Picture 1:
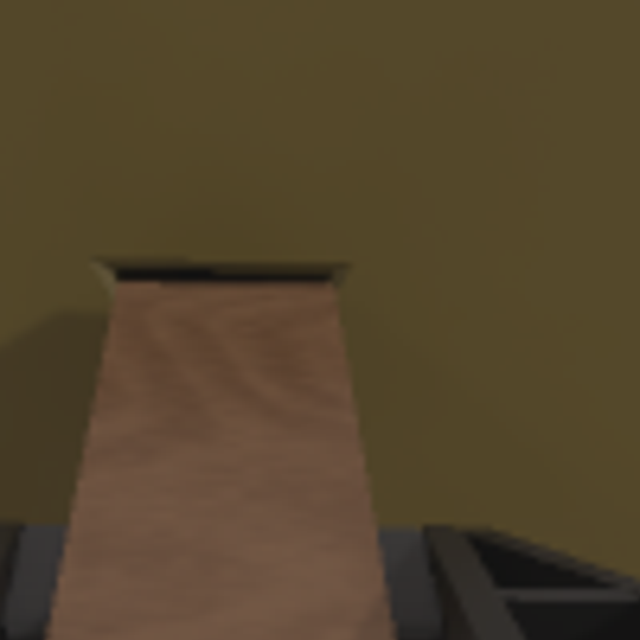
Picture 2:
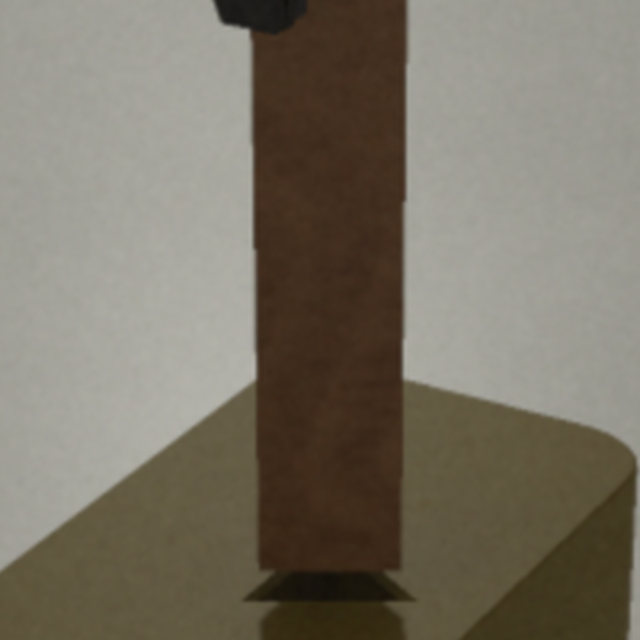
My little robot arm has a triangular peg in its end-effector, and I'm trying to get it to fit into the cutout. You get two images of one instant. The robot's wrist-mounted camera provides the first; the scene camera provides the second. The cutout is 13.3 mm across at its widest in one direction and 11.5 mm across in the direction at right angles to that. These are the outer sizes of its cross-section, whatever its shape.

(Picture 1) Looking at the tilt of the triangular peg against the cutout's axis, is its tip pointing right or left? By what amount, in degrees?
0.0°
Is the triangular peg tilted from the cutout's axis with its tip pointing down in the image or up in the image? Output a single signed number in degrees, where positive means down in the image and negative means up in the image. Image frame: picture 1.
-0.2
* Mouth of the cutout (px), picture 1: (221, 336)
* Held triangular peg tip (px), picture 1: (225, 345)
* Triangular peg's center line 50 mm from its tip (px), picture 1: (221, 589)
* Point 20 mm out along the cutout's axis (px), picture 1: (220, 412)
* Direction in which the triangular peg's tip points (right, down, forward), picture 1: [-0.01, -0.14, 0.99]
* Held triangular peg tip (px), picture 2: (330, 550)
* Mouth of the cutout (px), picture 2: (328, 575)
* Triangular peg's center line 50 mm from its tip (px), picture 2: (329, 15)
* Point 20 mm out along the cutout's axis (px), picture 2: (327, 375)
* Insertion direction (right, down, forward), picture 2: [0.00, 0.86, 0.51]
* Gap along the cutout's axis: 0.0025 m
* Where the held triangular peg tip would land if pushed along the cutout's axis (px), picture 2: (330, 574)
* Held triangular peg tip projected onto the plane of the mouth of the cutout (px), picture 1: (225, 336)
